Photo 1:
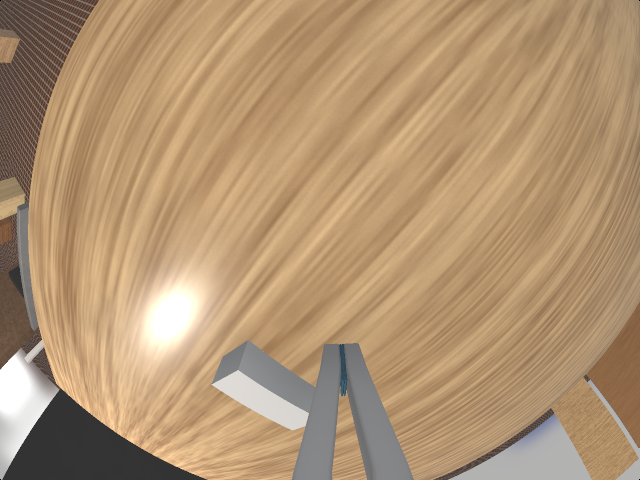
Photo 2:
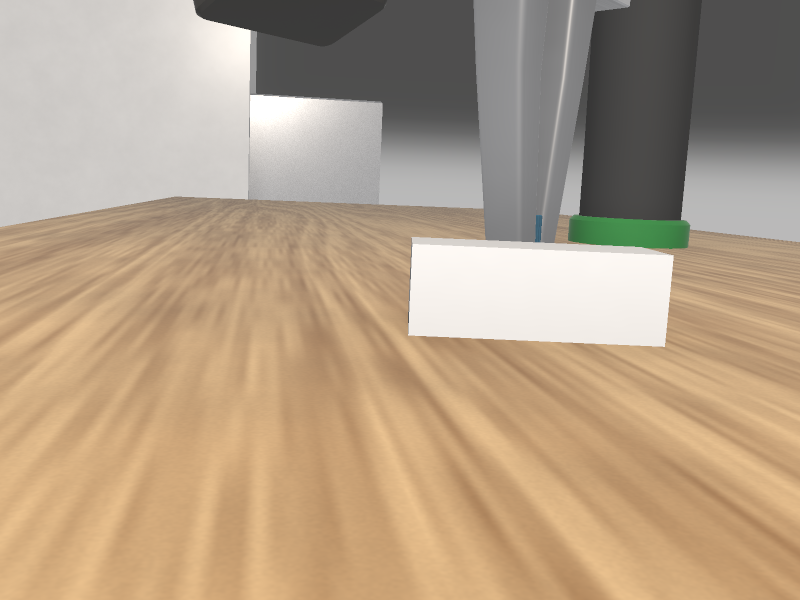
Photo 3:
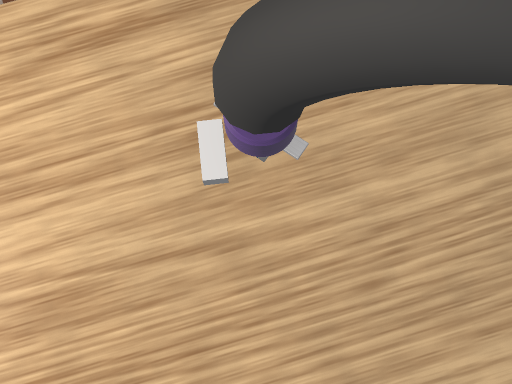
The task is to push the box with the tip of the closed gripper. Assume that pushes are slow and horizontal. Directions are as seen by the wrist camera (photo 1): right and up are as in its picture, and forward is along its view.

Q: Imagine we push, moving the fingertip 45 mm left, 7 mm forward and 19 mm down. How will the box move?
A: It slides, and turns counterclockwise by about 35° (seen from above).

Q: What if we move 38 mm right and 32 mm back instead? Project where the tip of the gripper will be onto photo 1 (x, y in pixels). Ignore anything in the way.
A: [431, 376]
